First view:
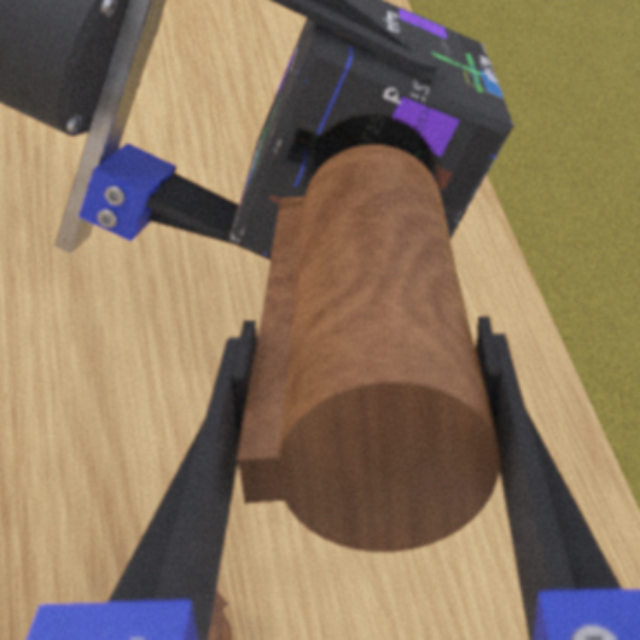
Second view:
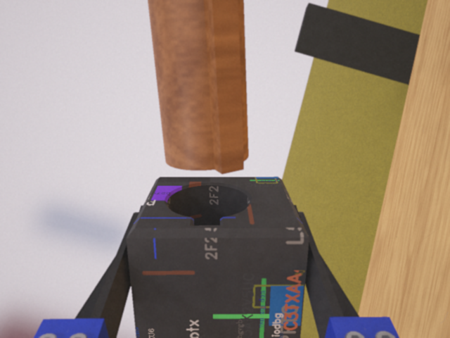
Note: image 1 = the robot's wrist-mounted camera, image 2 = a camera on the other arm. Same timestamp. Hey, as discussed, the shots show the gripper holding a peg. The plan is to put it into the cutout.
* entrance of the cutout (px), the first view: (372, 176)
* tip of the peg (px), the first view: (372, 208)
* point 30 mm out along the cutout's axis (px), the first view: (373, 235)
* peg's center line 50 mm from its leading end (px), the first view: (379, 323)
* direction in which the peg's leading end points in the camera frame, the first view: [-0.05, -0.44, 0.90]
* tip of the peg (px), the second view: (207, 156)
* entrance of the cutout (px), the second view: (208, 198)
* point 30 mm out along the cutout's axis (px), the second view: (207, 127)
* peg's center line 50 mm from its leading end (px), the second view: (197, 21)
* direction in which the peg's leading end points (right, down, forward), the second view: [0.05, 0.95, 0.31]
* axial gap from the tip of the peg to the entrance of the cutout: 18.0 mm
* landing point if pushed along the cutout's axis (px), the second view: (207, 198)
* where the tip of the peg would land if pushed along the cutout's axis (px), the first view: (372, 175)
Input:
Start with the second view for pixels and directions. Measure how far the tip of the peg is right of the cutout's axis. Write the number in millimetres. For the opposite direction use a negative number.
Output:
-0.3
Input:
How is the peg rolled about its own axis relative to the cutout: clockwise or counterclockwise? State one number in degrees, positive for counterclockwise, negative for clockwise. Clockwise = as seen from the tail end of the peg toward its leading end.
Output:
26
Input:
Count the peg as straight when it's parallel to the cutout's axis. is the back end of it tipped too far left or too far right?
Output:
left
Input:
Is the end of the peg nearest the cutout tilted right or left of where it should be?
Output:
right
